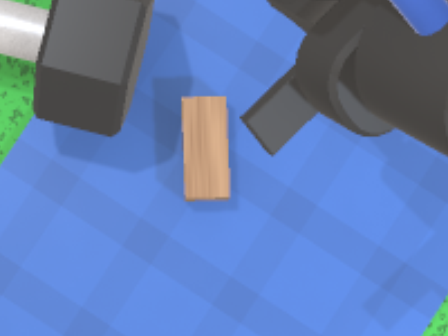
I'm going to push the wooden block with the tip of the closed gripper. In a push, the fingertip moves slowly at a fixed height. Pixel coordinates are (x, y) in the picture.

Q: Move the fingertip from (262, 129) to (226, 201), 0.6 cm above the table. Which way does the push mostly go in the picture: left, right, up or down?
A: down

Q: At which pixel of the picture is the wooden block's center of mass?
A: (205, 148)

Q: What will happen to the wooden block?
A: It slides, and turns clockwise by about 15° (seen from above).
